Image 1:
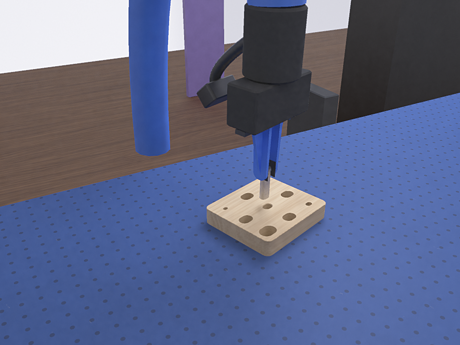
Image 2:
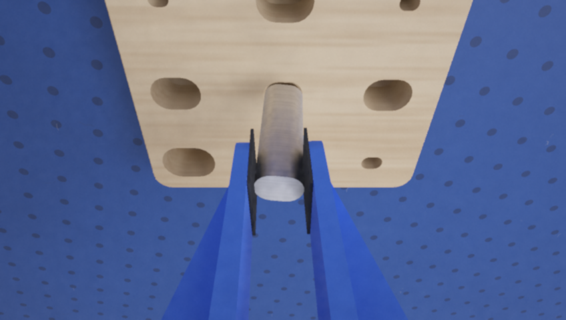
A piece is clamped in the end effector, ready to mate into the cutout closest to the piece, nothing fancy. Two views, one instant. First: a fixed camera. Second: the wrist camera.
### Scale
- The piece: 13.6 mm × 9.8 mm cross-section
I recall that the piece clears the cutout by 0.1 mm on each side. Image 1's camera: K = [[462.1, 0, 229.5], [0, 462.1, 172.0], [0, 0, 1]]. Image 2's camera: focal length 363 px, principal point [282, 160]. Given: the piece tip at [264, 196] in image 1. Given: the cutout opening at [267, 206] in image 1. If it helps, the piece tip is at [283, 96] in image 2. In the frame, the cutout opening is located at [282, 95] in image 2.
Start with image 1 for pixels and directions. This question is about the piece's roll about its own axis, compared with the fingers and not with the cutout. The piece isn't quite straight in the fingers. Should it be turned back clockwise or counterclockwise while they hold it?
It should be turned back counterclockwise, 6.0 degrees.
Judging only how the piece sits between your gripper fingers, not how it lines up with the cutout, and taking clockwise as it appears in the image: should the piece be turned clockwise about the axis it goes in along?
No
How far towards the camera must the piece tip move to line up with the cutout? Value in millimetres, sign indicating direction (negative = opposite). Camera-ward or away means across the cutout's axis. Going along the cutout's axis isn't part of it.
4
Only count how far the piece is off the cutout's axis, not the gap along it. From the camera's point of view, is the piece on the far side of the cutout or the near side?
The far side
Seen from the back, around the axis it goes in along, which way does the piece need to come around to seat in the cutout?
Counterclockwise
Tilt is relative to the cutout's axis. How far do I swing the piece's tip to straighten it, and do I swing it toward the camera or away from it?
4.6°, toward the camera
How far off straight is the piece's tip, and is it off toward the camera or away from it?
4.6°, away from the camera
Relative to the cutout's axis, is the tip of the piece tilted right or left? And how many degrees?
1.0° left
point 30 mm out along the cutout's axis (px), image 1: [268, 185]
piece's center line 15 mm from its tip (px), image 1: [264, 187]
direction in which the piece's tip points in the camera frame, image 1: [-0.01, 0.84, 0.55]
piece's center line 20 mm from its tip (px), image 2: [281, 132]
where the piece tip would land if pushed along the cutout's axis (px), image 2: [282, 81]
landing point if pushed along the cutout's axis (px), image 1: [263, 204]
